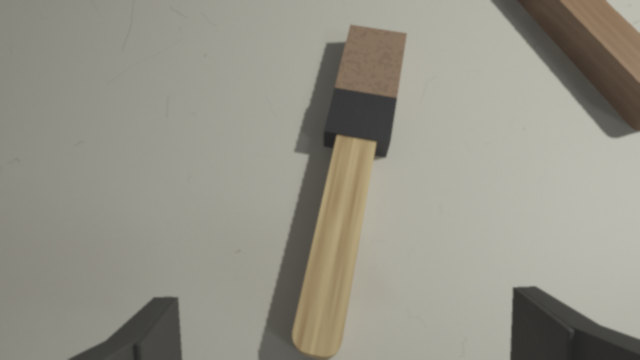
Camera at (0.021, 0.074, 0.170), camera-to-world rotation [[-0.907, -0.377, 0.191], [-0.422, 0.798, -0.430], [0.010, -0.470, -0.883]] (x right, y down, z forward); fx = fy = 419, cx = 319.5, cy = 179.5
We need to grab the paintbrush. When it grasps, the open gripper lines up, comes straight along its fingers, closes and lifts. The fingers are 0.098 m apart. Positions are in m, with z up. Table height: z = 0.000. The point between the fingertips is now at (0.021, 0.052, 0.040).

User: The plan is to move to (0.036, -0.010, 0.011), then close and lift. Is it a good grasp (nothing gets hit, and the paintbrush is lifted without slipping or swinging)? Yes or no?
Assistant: Yes

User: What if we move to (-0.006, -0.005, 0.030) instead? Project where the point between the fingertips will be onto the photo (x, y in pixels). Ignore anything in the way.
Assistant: (476, 216)

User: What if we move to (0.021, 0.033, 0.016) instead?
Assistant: (363, 289)

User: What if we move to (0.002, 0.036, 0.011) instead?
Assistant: (409, 320)

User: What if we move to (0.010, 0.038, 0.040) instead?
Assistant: (397, 300)
